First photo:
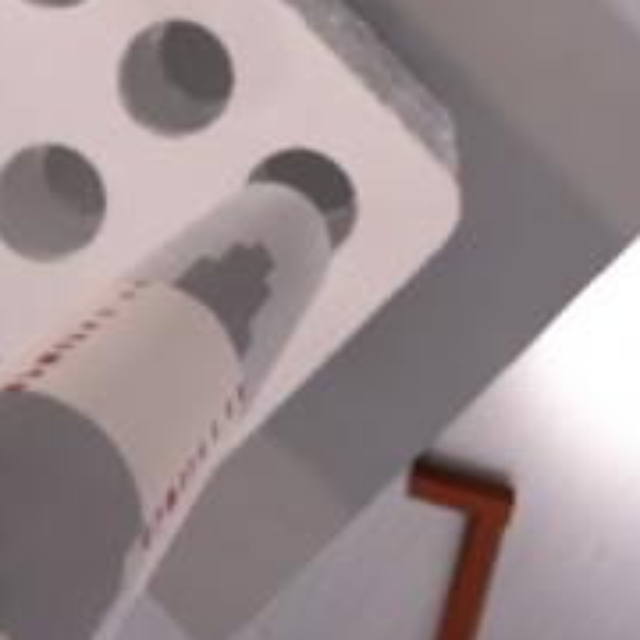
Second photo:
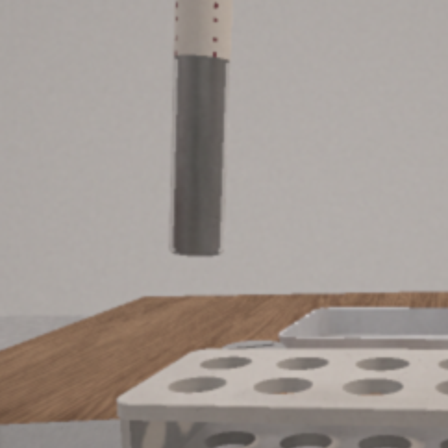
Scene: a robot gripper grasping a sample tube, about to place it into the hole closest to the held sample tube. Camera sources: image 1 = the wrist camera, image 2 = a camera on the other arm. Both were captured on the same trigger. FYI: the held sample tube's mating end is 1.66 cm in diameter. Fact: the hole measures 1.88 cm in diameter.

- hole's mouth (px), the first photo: [298, 208]
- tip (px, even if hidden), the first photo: [266, 249]
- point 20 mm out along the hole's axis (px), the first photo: [283, 243]
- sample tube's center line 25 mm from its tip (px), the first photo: [224, 295]
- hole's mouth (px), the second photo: [197, 384]
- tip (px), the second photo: [196, 253]
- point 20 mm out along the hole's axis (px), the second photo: [193, 322]
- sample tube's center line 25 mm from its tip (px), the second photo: [198, 171]
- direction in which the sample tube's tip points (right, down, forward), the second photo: [-0.06, 0.99, 0.13]
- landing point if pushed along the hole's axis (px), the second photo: [203, 388]
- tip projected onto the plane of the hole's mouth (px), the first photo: [300, 172]
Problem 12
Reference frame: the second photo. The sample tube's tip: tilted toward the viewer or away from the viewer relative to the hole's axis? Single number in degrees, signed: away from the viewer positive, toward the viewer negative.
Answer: 3
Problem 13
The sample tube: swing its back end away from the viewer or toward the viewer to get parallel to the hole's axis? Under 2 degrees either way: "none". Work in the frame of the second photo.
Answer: away
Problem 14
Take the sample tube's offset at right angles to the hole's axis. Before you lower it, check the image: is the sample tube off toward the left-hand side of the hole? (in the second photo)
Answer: No
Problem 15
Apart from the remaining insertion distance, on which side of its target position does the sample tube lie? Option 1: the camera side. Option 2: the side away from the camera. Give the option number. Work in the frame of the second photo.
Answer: 1
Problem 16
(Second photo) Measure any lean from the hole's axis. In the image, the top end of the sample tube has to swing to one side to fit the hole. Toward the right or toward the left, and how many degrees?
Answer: Toward the left, 5°
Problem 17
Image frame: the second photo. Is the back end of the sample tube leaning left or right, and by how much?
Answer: Right, 5°
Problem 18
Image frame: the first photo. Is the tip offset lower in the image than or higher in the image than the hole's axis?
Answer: higher
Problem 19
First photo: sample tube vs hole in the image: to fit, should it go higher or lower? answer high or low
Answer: low
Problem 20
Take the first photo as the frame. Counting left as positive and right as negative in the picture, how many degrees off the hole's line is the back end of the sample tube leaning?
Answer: 3°
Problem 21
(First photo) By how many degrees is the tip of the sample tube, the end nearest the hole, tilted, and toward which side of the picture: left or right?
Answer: 3° to the right
